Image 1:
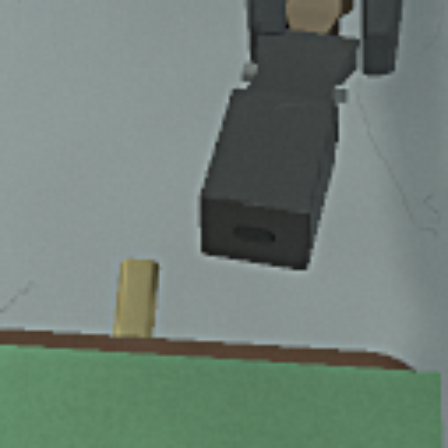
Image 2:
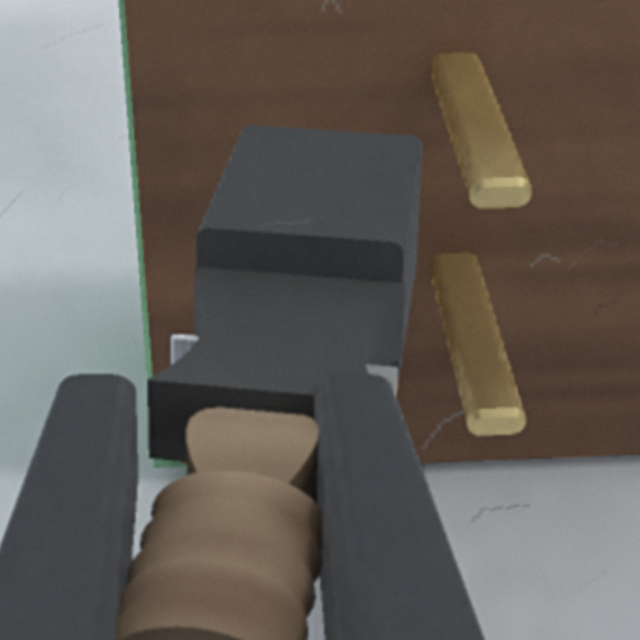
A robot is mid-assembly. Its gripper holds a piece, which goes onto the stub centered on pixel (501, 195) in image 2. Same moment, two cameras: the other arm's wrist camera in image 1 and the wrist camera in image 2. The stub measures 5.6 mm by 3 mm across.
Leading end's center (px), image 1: (254, 234)
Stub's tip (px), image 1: (140, 263)
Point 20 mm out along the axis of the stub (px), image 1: (151, 156)
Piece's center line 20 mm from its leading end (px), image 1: (282, 131)
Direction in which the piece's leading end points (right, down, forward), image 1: [-0.26, 0.80, -0.54]
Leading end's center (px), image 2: (329, 197)
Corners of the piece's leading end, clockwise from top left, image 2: (241, 123), (423, 135), (416, 271), (240, 257)
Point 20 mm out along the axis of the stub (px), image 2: (539, 300)
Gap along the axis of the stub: 4 mm
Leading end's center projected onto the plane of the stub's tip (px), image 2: (326, 178)
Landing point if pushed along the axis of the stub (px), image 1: (252, 258)
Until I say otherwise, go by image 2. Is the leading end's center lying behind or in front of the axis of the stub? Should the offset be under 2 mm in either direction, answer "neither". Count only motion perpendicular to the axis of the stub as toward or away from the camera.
In front
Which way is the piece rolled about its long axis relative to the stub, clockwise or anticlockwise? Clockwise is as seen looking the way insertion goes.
Clockwise
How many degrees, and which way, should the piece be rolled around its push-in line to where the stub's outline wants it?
3° counterclockwise.
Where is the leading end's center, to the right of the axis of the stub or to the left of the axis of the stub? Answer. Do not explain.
Left
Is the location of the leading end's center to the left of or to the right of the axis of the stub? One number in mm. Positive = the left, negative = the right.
+15
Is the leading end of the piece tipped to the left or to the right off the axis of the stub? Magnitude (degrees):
10 deg right
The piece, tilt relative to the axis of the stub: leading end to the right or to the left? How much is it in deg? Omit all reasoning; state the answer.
10 deg right
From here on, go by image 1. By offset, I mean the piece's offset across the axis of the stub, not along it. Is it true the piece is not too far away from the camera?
Yes
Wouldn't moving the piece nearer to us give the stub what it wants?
No
